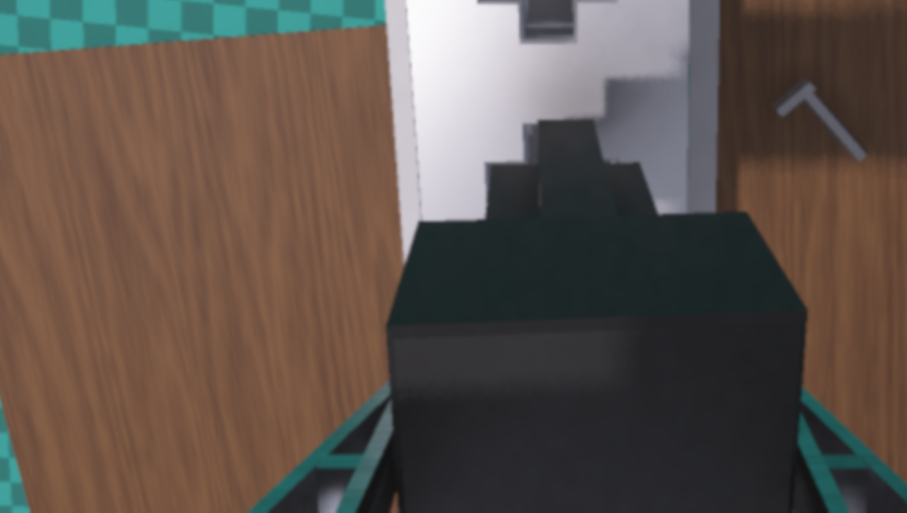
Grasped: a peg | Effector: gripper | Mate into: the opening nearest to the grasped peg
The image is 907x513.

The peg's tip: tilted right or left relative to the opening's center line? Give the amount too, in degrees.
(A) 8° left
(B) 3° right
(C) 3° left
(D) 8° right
C

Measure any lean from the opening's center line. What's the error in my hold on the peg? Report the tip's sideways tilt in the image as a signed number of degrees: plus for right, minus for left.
-3°

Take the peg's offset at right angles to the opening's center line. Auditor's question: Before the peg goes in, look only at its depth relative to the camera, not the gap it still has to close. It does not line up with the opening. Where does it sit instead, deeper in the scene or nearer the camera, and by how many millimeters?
Nearer the camera, 12.1 mm

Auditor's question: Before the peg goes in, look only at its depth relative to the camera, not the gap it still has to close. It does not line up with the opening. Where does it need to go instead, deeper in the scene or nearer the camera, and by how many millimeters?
Deeper in the scene, 12.1 mm

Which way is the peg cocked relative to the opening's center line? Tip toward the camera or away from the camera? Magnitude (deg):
Toward, 1°

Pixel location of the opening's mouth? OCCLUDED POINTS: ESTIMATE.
[552, 186]

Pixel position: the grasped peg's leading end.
[566, 189]

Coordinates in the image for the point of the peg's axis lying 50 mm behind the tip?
[578, 305]

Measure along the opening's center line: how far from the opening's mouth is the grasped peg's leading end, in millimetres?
33.0 mm

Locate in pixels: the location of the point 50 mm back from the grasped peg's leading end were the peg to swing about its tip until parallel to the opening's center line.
[564, 298]

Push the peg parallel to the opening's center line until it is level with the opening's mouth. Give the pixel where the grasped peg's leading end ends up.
[566, 144]

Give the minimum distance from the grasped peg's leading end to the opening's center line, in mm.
12.6 mm
